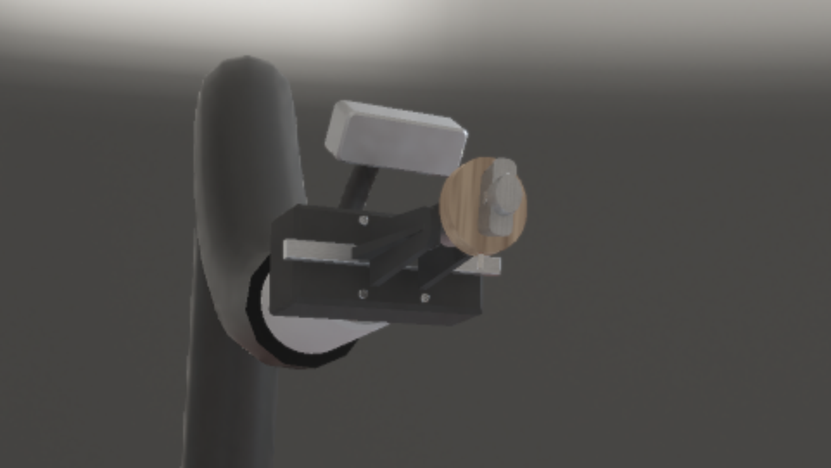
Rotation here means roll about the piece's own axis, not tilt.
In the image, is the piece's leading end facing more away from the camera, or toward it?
Toward

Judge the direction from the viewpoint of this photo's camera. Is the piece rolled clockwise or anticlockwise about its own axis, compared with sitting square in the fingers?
Clockwise
